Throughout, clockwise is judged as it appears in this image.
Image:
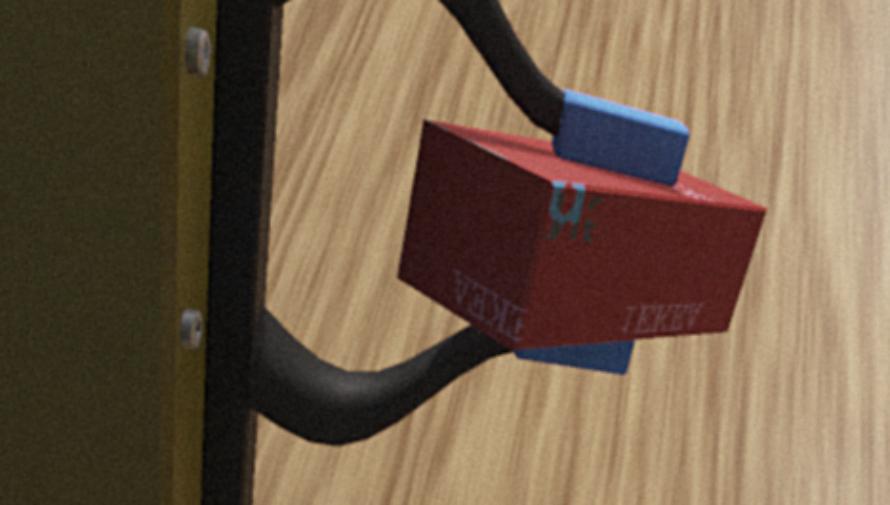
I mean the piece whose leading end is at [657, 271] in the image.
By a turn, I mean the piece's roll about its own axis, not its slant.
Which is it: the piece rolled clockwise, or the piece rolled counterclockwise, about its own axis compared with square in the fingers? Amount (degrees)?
Clockwise, 3.3°
